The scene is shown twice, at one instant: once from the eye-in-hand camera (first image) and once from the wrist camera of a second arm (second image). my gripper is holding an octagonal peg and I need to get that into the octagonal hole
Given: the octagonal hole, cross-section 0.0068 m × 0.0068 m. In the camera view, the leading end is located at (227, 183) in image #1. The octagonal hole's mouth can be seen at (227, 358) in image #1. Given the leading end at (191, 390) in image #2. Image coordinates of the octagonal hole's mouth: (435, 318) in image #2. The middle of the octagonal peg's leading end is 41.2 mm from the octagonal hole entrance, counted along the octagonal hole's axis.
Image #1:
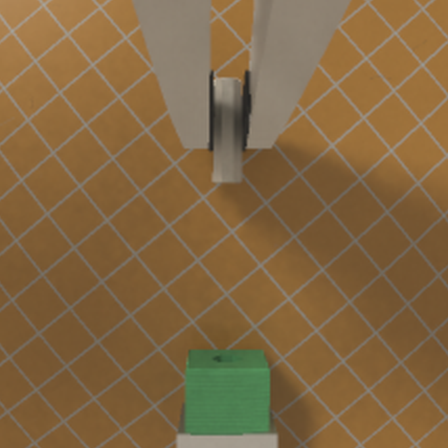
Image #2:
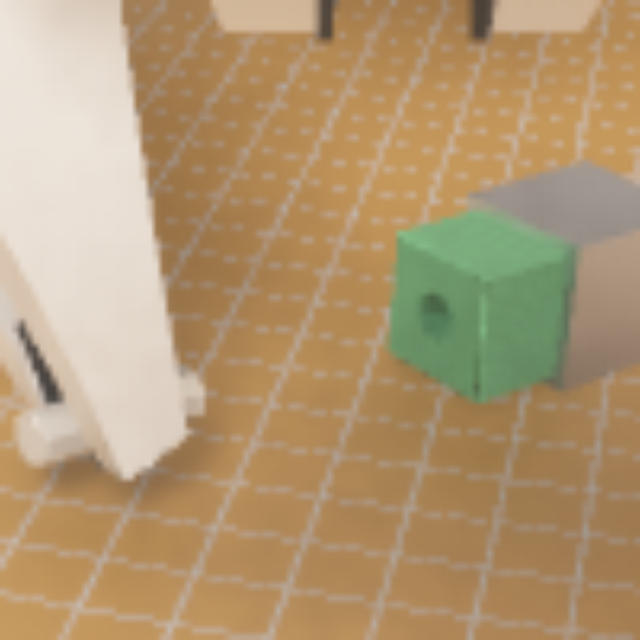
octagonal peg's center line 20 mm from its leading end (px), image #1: (227, 96)
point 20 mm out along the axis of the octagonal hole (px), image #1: (227, 274)
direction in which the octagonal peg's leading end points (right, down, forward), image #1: [0.00, 0.99, -0.11]
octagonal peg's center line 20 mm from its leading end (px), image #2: (57, 432)
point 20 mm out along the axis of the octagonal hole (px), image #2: (321, 354)
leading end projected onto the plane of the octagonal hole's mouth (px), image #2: (435, 314)
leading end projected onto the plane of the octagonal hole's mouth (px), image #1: (226, 359)
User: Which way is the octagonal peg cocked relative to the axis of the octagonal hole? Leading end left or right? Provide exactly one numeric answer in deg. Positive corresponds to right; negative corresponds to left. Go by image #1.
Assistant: -0.3
